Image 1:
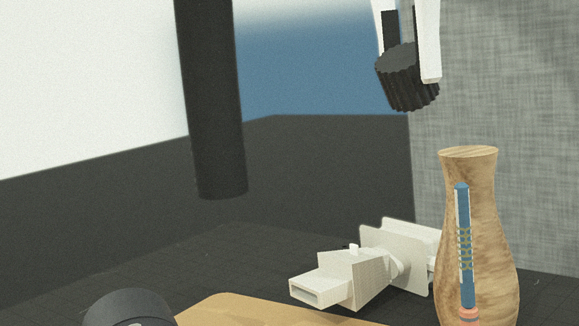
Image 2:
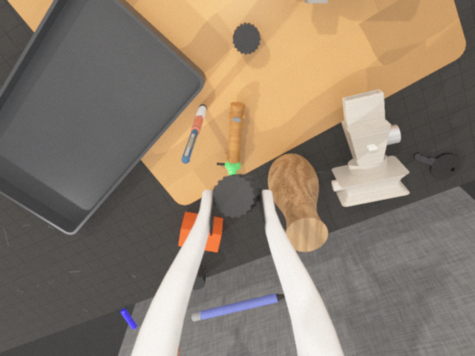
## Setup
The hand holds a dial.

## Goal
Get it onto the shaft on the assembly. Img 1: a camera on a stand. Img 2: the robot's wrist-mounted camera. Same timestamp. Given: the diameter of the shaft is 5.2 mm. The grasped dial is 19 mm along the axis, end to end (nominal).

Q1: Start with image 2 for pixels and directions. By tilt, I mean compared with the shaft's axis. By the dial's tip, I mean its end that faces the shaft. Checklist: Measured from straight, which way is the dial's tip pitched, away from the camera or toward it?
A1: The tip is pitched 24° away from the camera.

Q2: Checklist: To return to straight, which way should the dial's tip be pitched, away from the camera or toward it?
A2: The tip should be pitched 24° toward the camera.

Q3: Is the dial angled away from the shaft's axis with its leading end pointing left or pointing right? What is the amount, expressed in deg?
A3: right, 18°

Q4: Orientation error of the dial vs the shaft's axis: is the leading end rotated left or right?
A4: right
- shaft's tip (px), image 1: (461, 183)
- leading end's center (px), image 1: (414, 96)
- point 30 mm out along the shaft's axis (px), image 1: (456, 100)
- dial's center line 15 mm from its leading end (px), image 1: (402, 65)
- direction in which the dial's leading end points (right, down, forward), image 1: [0.41, 0.73, 0.54]
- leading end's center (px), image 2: (242, 193)
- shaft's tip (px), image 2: (185, 161)
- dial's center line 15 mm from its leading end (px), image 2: (235, 195)
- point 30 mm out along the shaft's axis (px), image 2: (176, 186)
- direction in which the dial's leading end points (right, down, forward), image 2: [0.26, -0.03, 0.97]
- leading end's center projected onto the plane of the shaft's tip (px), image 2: (242, 168)
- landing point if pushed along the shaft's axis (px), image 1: (419, 166)

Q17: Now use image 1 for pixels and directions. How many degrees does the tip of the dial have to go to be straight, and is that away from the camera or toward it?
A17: 27°, toward the camera

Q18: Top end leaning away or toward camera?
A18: toward
